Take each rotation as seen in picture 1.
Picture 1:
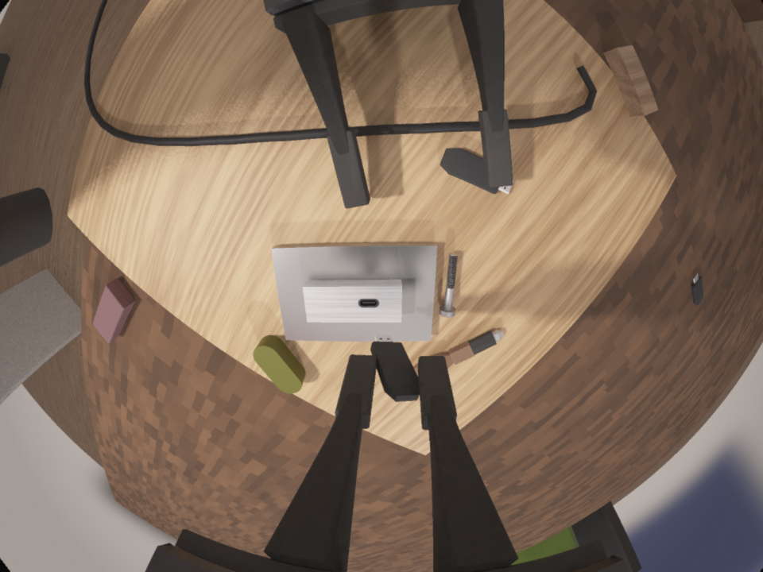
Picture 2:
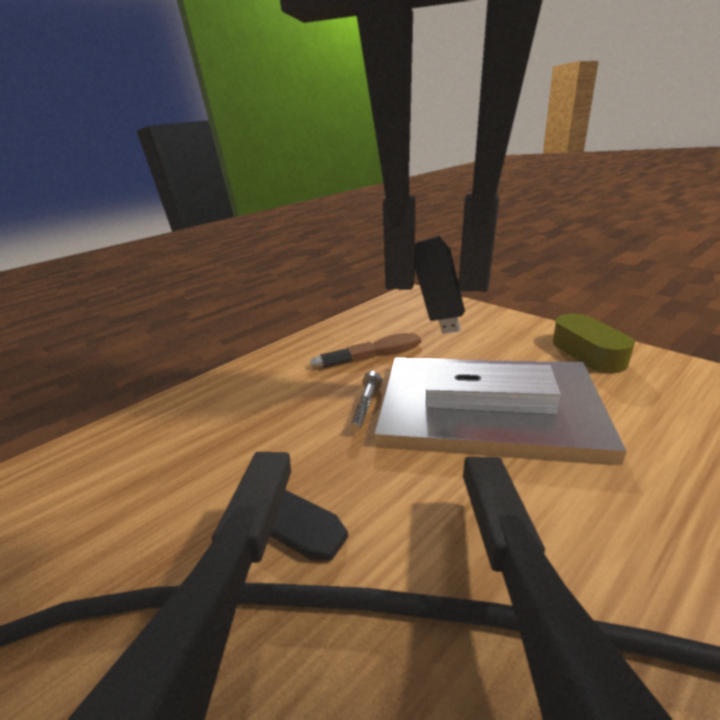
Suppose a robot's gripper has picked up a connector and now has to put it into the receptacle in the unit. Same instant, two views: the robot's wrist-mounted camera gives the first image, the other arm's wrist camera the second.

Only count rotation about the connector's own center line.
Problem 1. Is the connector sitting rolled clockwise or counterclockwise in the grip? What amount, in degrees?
14 degrees clockwise

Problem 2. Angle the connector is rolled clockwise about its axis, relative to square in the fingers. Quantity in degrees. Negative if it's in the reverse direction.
+14
